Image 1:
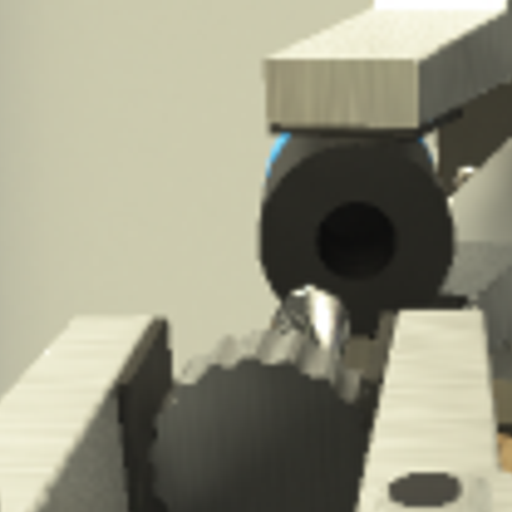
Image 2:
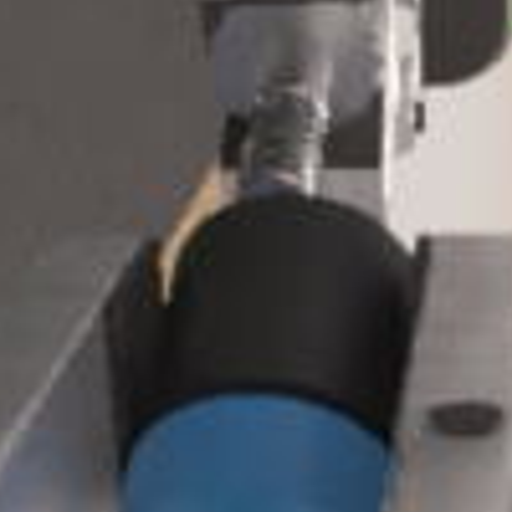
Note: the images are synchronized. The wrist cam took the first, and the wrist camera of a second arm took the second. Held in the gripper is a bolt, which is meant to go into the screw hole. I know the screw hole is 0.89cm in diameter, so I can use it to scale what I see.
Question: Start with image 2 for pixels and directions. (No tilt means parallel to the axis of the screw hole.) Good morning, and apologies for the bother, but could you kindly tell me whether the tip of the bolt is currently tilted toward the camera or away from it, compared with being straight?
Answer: Toward
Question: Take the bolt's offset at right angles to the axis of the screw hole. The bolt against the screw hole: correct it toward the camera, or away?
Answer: toward the camera
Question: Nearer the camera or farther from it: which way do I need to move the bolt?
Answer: Nearer the camera.
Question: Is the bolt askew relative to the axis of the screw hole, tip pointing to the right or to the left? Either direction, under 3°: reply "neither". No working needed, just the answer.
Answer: neither
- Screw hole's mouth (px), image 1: [356, 241]
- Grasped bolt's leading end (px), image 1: [312, 324]
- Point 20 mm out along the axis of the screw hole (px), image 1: [361, 287]
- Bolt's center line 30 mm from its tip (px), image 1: [273, 435]
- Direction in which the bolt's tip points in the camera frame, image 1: [0.05, -0.30, 0.95]
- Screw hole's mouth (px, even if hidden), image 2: [297, 290]
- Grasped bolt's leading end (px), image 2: [274, 210]
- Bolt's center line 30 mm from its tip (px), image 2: [295, 60]
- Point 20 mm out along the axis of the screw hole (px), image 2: [318, 149]
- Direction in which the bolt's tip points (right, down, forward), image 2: [0.01, 0.54, -0.84]
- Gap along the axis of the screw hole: 17.2 mm
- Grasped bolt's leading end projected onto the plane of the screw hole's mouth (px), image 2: [253, 333]
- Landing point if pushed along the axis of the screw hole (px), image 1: [312, 281]
